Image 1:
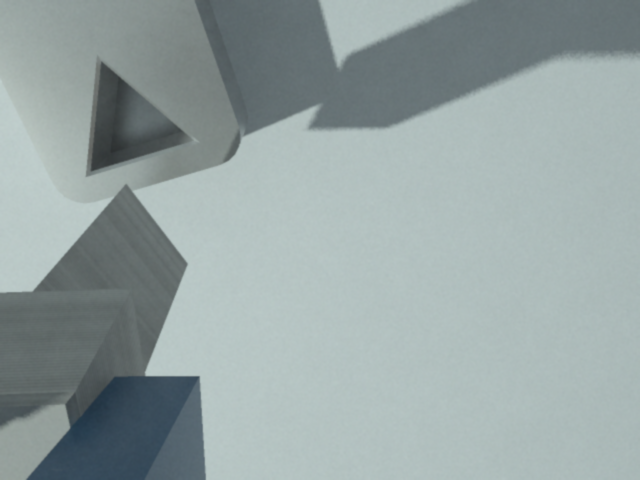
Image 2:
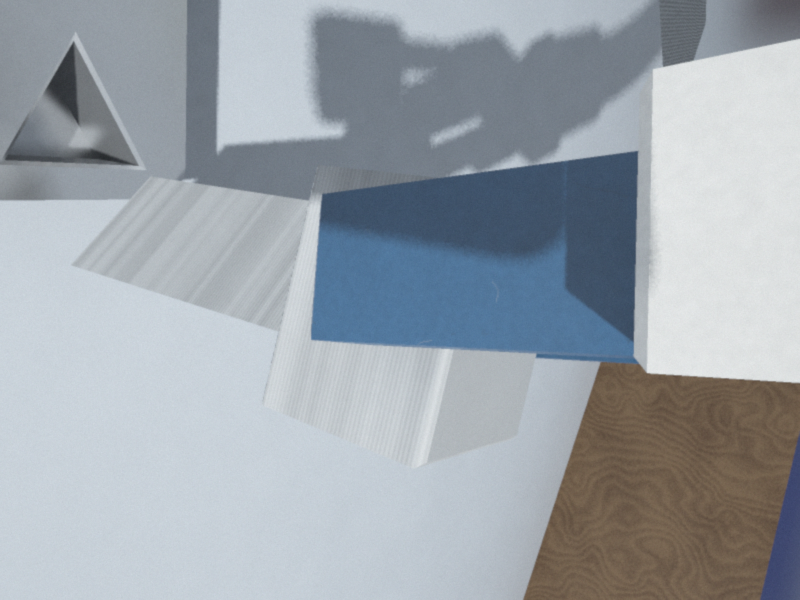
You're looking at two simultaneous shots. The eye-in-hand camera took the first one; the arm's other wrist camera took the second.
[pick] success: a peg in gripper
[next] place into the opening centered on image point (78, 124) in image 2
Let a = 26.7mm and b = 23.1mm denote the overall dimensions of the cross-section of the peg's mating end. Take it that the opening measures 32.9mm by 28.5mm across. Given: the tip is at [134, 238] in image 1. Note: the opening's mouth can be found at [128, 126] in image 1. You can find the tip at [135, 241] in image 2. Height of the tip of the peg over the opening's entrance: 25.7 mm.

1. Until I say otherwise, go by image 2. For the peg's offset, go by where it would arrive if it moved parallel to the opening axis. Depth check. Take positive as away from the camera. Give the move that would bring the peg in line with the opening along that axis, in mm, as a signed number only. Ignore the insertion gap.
-2.6
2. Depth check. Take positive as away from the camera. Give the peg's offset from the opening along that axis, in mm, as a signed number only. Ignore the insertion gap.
+2.6
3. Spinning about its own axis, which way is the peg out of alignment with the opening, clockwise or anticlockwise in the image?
It's out clockwise.
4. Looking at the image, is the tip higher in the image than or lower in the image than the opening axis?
Lower
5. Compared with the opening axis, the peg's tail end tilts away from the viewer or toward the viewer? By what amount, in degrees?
1° away
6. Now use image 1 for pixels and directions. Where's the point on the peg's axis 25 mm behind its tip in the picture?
[107, 281]
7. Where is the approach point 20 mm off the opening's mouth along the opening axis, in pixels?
[107, 144]
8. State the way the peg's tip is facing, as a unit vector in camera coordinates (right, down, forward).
[-0.03, -0.39, 0.92]
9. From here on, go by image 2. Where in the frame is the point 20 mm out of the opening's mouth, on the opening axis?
[126, 129]
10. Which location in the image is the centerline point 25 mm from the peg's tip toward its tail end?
[207, 260]
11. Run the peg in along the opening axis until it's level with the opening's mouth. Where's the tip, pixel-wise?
[75, 224]
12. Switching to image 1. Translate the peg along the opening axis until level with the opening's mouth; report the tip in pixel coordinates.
[156, 205]
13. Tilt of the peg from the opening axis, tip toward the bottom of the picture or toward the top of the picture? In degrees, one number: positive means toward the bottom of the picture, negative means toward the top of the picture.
+1
